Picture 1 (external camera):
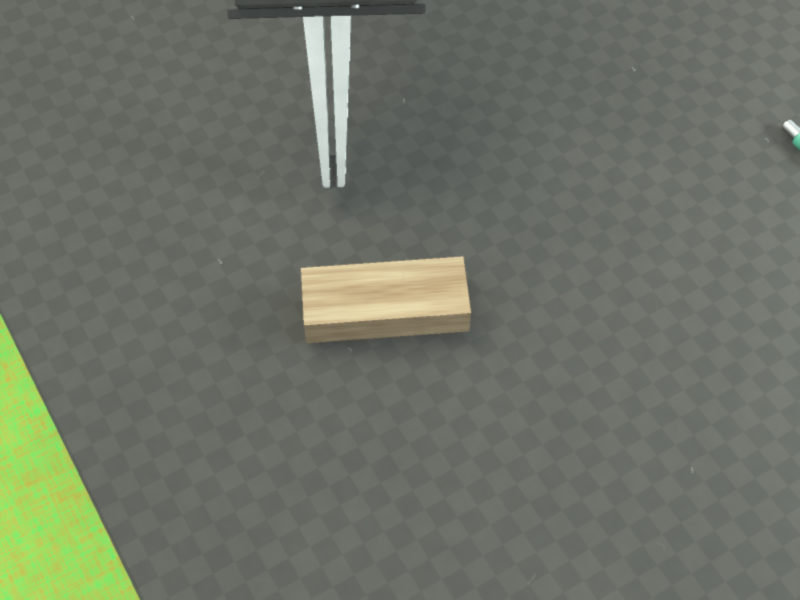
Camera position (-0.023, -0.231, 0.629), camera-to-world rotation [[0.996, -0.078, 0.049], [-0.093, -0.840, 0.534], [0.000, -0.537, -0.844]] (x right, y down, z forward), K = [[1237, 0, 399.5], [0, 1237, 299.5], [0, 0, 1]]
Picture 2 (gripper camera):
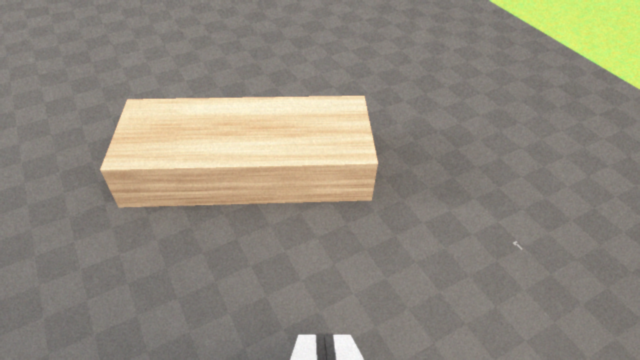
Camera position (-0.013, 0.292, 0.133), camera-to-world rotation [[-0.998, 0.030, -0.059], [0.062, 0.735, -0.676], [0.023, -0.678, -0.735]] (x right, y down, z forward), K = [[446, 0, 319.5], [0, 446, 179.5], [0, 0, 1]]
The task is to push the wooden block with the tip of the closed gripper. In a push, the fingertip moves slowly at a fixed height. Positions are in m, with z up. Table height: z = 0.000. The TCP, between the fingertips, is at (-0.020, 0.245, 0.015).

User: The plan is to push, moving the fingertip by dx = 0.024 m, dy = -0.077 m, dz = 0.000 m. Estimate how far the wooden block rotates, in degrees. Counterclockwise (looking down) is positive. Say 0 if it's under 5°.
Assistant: 0

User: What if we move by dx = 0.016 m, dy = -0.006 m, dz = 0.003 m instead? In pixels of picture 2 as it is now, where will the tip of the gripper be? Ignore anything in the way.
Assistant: (263, 324)

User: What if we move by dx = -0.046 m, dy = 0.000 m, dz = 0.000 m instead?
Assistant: (492, 341)
